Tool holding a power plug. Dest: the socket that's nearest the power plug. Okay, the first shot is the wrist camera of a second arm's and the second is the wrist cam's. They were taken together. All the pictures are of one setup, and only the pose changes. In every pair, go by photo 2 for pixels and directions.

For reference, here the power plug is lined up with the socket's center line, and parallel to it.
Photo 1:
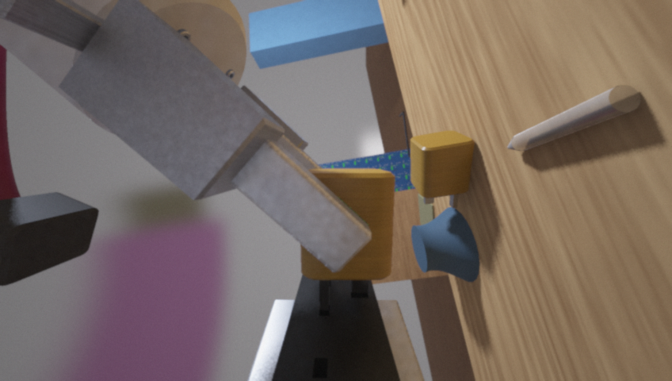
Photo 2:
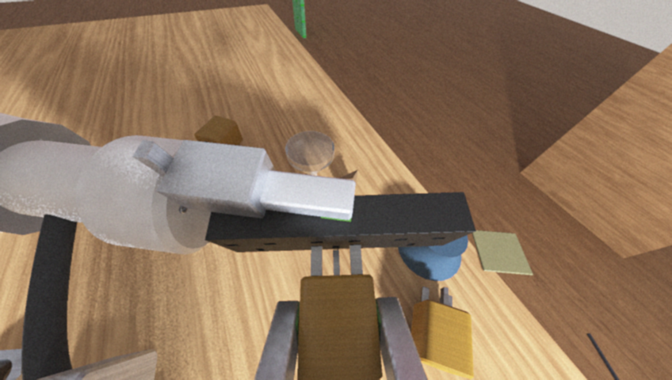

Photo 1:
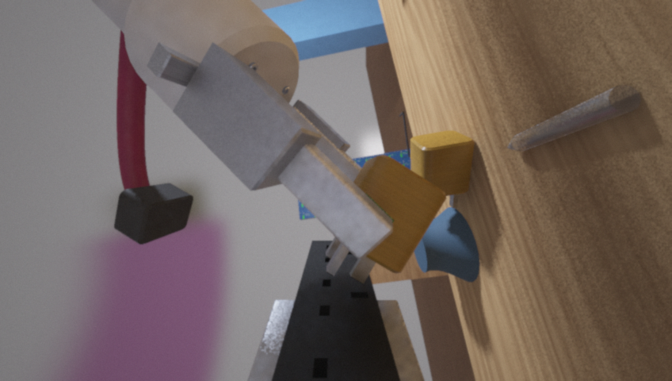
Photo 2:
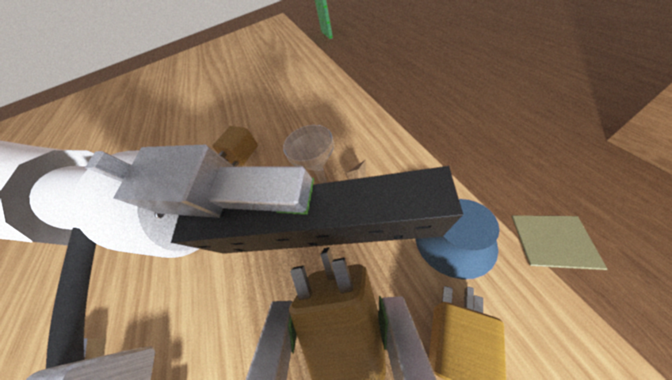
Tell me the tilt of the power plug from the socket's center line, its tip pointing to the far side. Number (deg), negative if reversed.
-28.4
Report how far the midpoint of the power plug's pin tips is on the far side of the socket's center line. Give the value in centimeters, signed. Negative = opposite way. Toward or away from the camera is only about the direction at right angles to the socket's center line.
-0.26
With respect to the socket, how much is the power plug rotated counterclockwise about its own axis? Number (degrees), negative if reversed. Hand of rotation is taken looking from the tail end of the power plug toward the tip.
1.9
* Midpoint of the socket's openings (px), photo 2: (308, 241)
